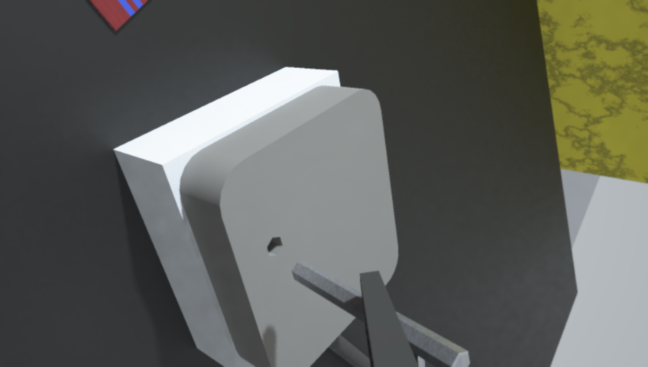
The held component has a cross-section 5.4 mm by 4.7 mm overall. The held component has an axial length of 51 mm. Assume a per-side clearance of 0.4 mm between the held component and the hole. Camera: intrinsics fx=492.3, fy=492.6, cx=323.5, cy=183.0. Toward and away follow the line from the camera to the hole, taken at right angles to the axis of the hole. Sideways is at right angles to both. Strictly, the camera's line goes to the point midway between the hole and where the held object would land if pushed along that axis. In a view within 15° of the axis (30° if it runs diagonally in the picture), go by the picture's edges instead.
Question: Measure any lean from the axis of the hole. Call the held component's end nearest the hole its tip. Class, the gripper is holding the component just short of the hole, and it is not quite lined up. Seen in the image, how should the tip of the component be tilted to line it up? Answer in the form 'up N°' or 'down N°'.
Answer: down 4°
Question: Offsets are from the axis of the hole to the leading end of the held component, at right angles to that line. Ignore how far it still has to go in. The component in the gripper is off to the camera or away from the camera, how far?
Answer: To the camera, 3 mm.
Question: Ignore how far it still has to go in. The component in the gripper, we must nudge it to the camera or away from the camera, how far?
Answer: Away from the camera, 3 mm.
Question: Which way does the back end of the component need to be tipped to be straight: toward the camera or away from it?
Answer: The back end needs to be tipped away from the camera.
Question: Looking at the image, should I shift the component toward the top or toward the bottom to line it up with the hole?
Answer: Shift it toward the top of the image.
